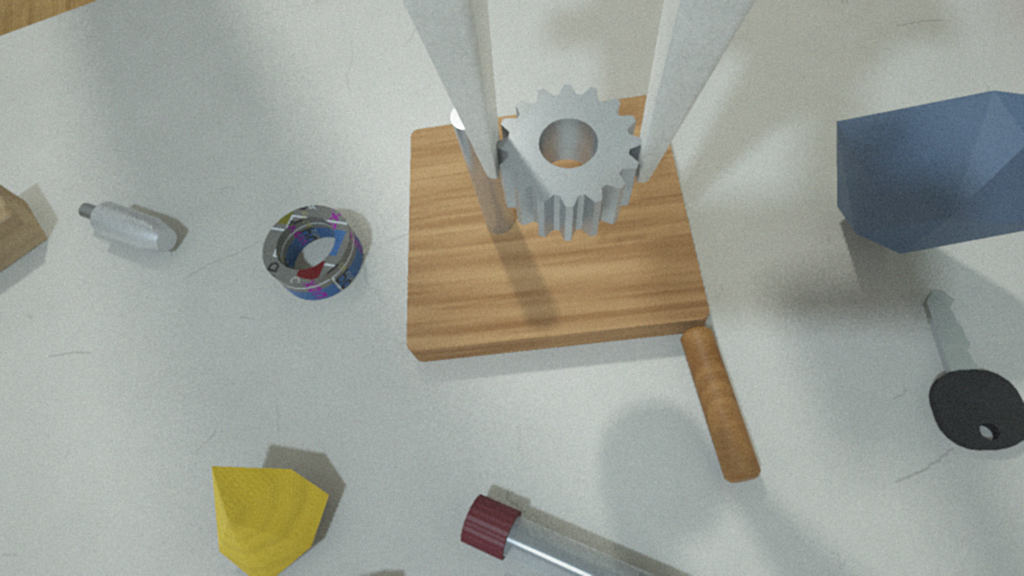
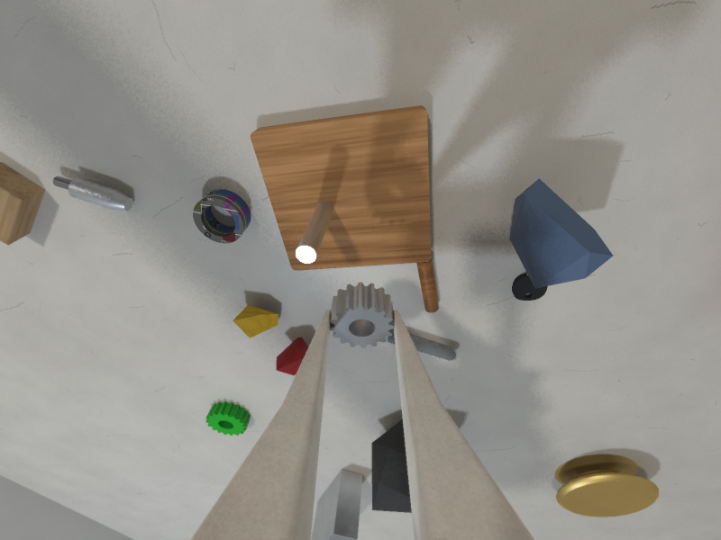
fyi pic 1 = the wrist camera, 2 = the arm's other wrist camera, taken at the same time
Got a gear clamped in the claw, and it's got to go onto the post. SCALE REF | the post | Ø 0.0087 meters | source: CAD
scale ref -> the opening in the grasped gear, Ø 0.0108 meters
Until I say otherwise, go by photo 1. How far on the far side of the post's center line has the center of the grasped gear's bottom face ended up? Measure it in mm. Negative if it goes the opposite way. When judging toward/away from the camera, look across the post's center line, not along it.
-27
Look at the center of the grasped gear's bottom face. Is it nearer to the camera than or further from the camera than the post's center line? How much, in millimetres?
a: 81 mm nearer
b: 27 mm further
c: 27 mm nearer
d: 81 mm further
c
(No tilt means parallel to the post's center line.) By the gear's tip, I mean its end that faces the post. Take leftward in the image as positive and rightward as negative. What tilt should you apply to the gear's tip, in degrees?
-4°
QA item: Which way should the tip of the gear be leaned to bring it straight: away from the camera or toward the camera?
The tip should be leaned 6° toward the camera.
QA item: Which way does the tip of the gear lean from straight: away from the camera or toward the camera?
The tip leans 6° away from the camera.
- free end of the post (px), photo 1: (469, 114)
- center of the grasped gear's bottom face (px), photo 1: (566, 181)
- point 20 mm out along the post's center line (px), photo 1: (448, 44)
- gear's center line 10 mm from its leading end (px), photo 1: (567, 153)
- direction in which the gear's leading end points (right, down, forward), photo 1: [0.06, 0.37, 0.93]
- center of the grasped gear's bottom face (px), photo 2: (362, 304)
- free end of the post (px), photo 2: (305, 254)
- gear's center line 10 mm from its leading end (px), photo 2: (362, 321)
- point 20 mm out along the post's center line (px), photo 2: (293, 284)
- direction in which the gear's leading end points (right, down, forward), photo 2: [0.00, -0.65, 0.76]
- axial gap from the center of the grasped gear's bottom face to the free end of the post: 3 mm
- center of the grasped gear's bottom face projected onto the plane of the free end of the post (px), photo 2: (362, 299)
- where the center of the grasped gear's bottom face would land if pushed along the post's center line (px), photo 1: (567, 192)
